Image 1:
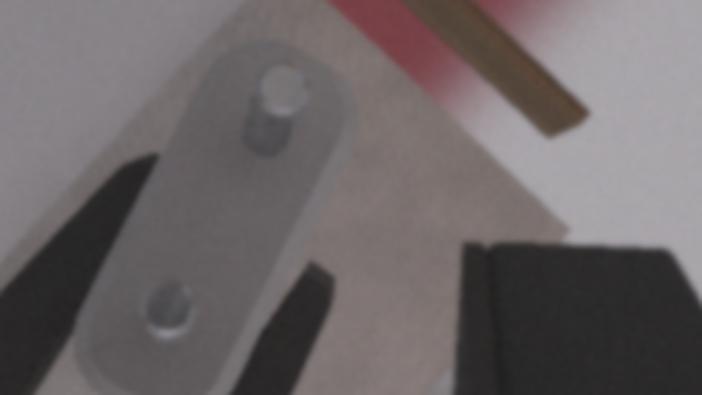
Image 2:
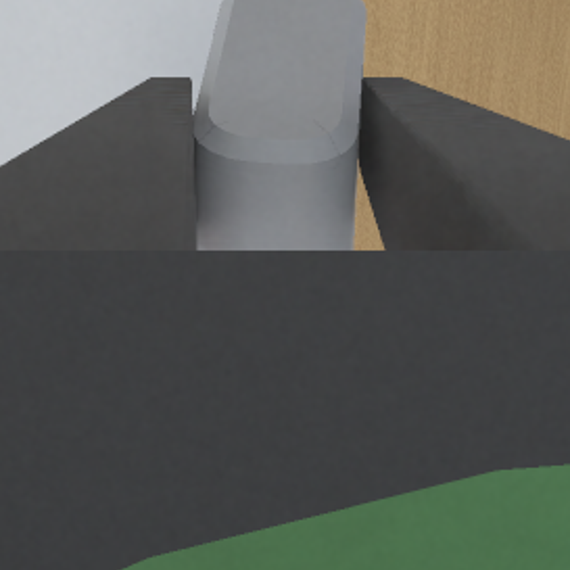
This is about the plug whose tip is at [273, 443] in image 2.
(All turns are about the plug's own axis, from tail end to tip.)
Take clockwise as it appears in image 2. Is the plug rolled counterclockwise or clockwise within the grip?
clockwise

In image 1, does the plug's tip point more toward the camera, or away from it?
toward

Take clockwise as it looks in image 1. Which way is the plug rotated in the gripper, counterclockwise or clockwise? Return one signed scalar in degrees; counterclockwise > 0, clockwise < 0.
8
